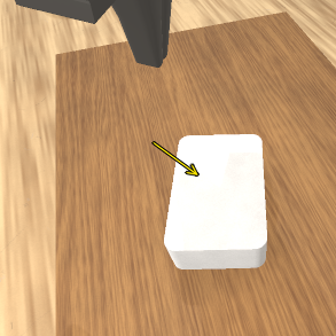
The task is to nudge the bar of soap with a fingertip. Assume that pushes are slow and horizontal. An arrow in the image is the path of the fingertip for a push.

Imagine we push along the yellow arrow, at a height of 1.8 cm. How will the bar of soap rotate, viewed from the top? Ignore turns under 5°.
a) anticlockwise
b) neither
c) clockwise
c
